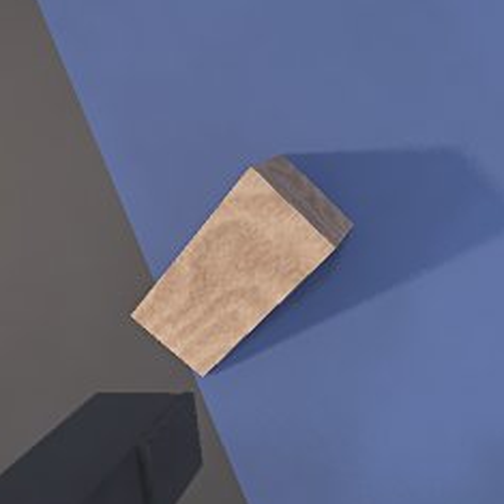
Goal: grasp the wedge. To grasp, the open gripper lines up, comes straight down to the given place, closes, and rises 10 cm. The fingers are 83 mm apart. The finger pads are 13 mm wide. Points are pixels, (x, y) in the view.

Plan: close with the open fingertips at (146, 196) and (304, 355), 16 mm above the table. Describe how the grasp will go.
It's held firmly, and lifts cleanly.
